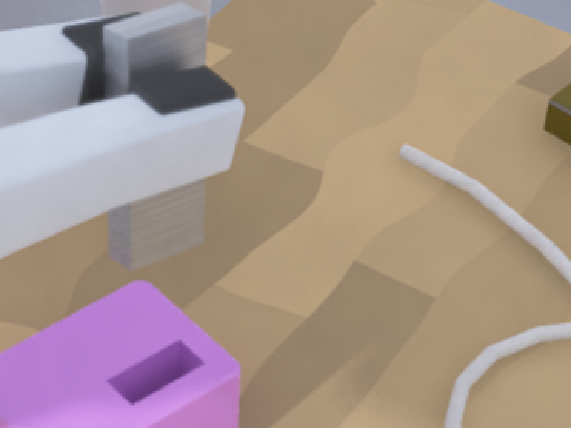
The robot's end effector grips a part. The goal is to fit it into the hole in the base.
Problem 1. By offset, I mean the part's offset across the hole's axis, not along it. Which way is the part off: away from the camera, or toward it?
away

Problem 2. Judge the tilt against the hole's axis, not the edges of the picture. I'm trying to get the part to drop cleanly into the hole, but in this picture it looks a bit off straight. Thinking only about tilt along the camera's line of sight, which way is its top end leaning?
Away from the camera
